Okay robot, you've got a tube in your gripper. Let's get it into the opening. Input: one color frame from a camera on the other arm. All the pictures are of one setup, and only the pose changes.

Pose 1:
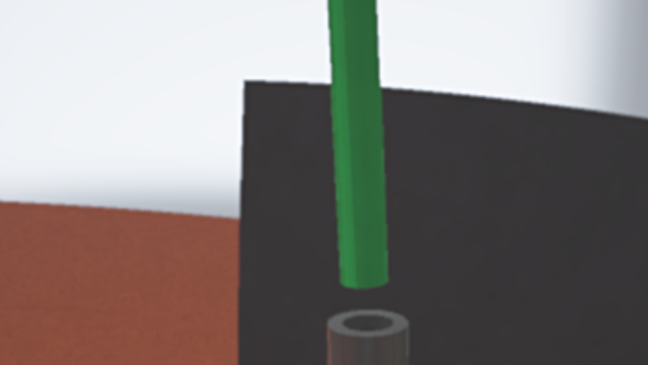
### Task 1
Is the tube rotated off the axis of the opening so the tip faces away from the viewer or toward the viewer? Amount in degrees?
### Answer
Away, 1 degree
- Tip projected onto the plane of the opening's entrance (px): (365,327)
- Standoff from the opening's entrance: 6.9 mm

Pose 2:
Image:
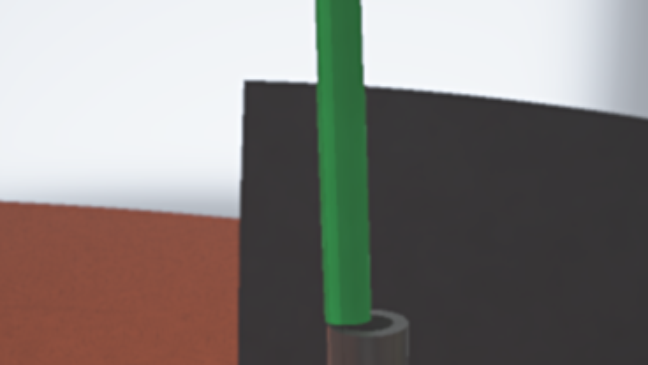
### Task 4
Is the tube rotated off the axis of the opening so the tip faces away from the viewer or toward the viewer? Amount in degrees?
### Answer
Toward, 6 degrees
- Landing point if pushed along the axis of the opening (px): (348,324)
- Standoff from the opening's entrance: 0.7 mm

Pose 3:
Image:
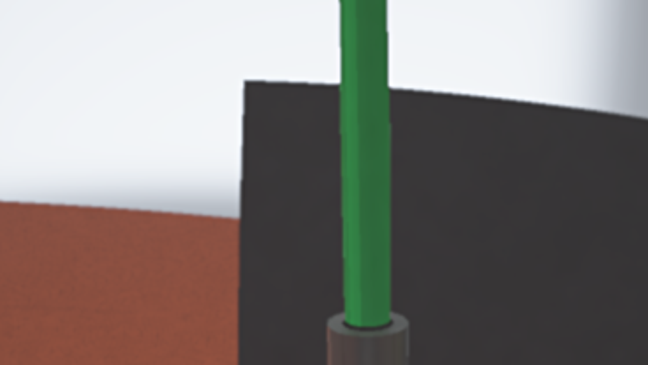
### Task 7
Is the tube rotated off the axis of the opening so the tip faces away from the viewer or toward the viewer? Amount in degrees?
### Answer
0 degrees
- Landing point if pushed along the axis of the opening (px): (367,322)
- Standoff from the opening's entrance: 0.6 mm

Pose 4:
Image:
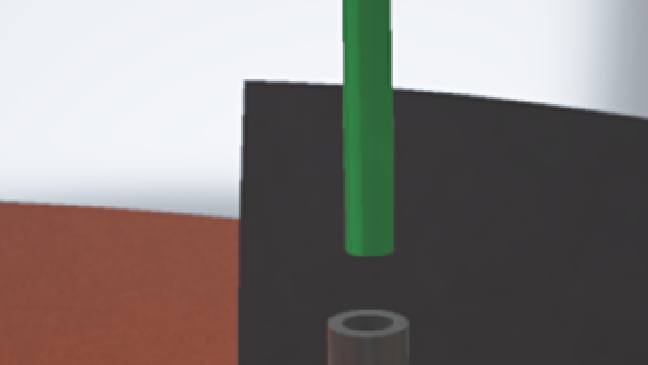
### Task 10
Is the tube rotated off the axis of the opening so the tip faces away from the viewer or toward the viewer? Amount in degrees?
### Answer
0 degrees
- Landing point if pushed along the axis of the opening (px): (370,327)
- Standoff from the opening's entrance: 11.3 mm
